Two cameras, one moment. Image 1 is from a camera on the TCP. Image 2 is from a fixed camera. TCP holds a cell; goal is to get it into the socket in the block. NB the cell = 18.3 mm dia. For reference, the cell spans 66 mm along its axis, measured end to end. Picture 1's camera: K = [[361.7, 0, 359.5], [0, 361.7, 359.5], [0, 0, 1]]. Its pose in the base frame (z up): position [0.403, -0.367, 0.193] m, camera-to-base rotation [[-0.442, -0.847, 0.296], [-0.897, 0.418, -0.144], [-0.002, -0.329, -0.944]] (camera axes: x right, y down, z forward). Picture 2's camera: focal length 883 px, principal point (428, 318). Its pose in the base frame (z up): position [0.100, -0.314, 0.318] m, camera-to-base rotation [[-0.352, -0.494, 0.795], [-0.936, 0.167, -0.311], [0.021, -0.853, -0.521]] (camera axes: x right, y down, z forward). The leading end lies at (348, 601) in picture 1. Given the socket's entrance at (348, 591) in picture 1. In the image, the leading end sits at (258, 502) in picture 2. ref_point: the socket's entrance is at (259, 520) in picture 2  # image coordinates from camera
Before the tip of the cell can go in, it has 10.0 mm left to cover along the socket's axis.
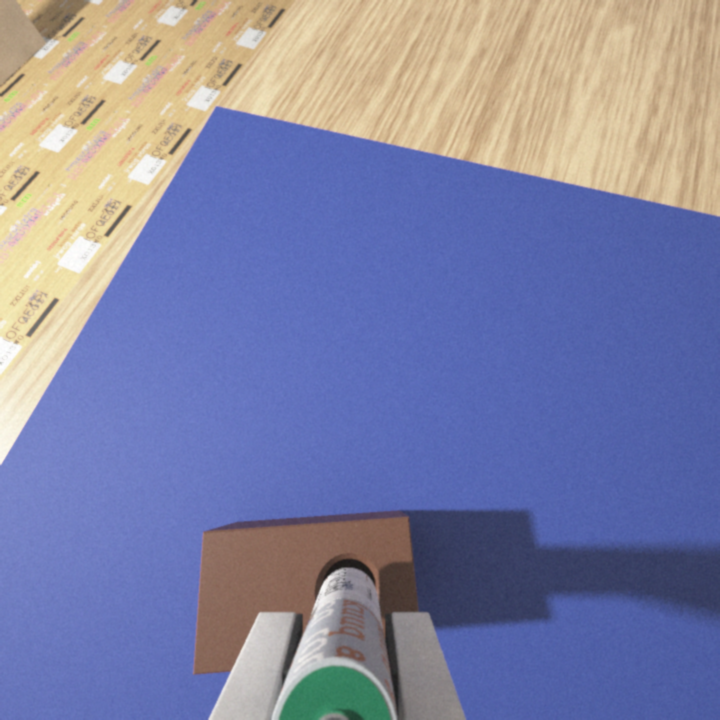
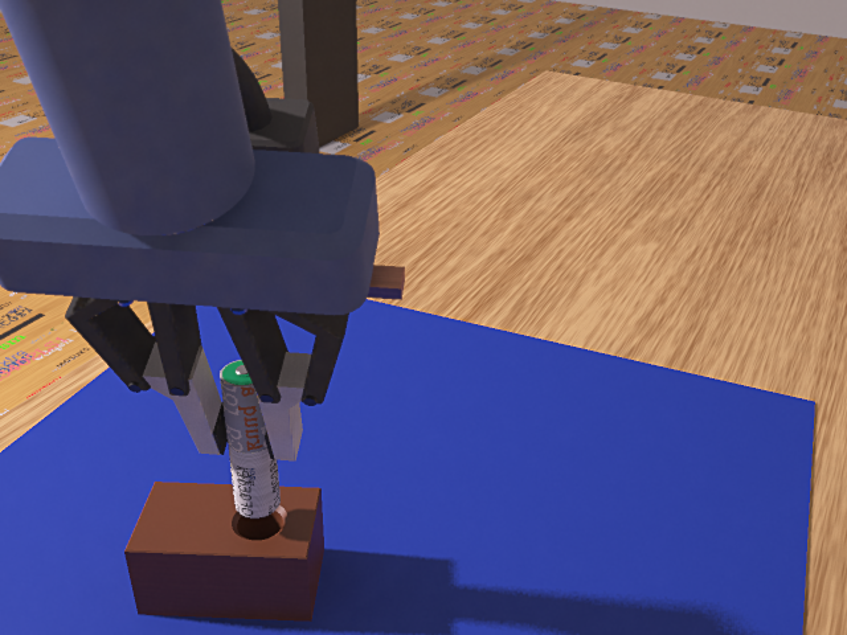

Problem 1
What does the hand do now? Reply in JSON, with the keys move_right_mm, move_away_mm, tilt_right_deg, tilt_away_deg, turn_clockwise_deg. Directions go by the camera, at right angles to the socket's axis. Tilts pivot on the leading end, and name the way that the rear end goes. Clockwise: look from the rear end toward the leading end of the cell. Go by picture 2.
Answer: {"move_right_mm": -0.1, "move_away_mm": 0.2, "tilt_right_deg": 0, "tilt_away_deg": 0, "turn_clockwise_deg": 0}
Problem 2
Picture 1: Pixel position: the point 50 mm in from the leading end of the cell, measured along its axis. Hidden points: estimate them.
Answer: (339, 683)
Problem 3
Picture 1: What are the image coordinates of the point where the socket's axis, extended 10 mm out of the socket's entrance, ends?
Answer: (347, 600)
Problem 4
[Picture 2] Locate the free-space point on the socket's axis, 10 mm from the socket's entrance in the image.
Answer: (257, 502)
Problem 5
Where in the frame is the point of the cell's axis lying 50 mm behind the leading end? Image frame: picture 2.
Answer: (248, 404)
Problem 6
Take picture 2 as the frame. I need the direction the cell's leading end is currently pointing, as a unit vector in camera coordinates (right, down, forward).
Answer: [-0.02, 0.86, 0.52]
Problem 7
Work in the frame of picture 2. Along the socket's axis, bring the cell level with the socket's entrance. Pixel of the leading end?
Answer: (259, 520)
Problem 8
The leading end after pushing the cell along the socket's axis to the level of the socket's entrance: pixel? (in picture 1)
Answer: (349, 592)
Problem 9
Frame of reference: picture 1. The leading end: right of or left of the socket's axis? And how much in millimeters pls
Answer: Right, 0.1 mm
